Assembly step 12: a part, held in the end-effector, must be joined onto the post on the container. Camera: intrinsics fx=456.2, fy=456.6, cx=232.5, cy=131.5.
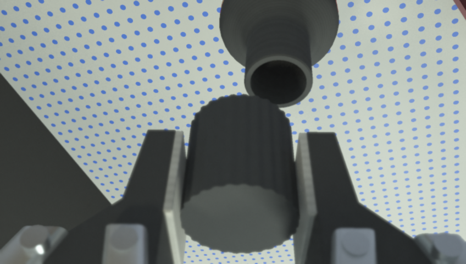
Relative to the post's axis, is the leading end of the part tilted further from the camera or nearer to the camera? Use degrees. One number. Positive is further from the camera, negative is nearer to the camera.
0

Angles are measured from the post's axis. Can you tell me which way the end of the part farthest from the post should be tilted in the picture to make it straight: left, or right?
Left

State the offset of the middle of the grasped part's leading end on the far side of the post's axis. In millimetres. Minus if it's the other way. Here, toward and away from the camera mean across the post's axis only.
0.6

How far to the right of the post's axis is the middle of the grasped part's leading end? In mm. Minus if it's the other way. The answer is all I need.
-9.3

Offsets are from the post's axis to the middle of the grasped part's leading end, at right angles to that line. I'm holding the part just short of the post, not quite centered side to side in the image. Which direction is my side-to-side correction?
Rightward.

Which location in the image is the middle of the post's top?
(278,83)

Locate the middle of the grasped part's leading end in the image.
(240,132)

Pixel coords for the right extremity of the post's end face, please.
(312,84)

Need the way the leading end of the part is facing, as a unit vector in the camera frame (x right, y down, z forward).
[0.02, -0.70, 0.71]

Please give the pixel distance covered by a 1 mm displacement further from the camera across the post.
2.8

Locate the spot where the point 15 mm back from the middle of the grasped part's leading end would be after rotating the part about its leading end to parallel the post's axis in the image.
(236,179)

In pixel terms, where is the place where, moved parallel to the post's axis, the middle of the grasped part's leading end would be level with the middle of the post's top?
(244,83)
